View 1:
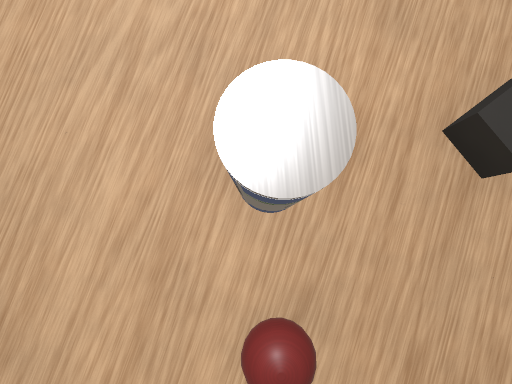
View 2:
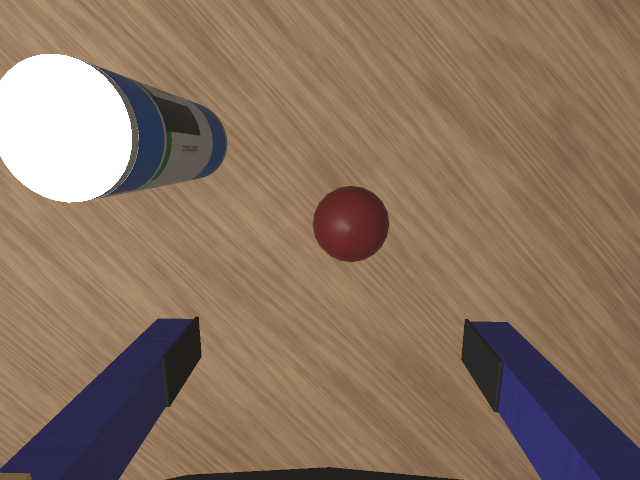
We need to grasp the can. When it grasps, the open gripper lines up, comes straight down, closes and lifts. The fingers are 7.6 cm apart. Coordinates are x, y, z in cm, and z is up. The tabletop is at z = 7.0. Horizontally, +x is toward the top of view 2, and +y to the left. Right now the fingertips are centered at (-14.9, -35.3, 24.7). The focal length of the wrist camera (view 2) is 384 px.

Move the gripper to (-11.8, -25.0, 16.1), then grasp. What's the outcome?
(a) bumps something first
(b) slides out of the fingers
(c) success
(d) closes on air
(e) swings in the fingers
b

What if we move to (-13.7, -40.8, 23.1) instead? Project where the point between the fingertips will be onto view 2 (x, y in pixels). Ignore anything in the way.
(503, 284)

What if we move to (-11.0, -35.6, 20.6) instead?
(338, 190)

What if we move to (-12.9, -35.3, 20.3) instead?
(330, 238)

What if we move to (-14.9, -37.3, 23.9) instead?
(394, 327)

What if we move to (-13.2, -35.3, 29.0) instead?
(330, 367)

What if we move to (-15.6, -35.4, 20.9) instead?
(333, 309)

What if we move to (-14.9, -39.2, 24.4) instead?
(464, 335)

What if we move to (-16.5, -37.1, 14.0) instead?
(362, 277)
